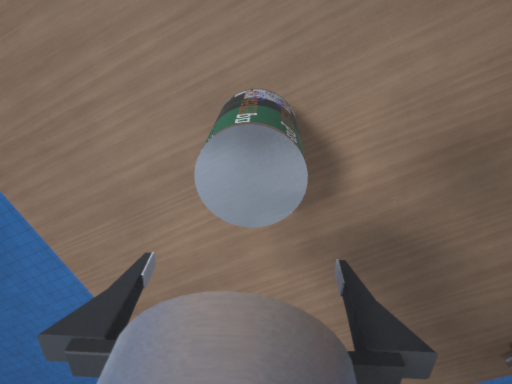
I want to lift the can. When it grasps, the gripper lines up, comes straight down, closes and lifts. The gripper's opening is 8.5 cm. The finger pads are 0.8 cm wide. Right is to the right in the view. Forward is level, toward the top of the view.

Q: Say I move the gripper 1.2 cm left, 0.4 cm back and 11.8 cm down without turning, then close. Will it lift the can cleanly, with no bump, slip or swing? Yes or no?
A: No

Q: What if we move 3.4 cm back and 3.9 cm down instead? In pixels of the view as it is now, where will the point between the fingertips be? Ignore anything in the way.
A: (249, 265)

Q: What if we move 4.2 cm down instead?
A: (249, 215)

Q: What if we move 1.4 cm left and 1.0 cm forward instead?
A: (213, 243)

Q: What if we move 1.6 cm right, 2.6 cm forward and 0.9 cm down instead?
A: (279, 205)
